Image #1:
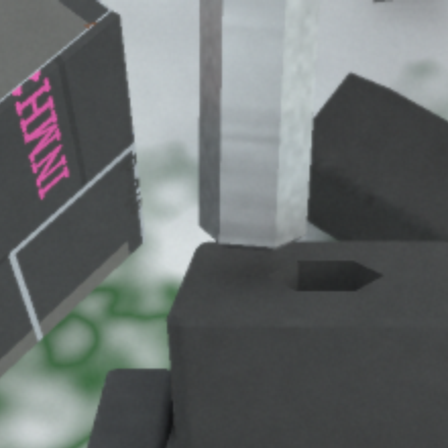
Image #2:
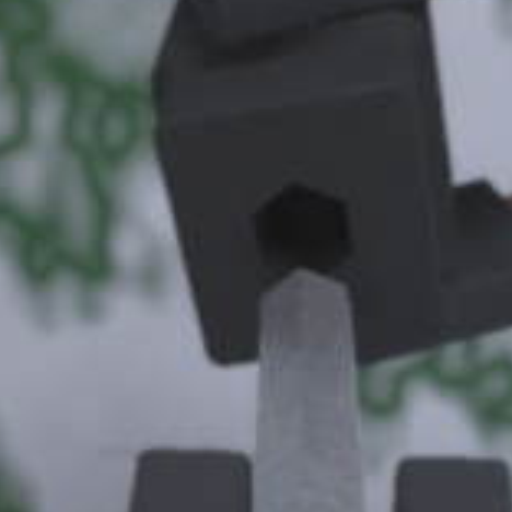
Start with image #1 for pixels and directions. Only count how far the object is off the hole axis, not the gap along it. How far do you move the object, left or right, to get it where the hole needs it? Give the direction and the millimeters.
5.1 mm right

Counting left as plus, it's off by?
5.1 mm

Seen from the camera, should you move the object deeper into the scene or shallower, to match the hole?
Shallower

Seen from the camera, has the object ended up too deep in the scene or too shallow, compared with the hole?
Too deep

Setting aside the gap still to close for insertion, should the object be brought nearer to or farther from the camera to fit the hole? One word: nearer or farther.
nearer

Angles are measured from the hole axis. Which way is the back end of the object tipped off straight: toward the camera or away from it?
The back end is tipped toward the camera.

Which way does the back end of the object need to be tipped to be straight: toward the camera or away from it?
The back end needs to be tipped away from the camera.

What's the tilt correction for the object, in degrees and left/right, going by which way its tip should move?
4° right
